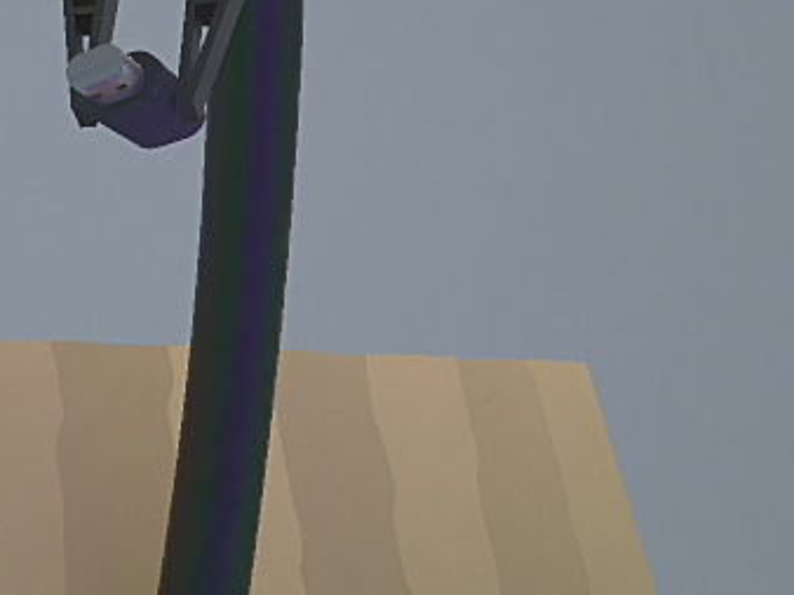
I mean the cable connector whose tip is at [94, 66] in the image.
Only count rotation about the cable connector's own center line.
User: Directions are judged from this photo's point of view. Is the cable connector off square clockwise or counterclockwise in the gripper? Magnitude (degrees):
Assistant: Counterclockwise, 16 degrees
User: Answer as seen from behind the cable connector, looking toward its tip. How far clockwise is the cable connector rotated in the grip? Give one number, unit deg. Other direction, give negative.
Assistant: 16
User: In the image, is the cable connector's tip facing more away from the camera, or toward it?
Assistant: Toward
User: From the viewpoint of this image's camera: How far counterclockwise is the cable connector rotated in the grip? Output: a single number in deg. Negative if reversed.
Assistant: 16
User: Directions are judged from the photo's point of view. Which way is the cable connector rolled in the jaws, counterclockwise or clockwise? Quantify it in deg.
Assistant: Counterclockwise, 16 degrees
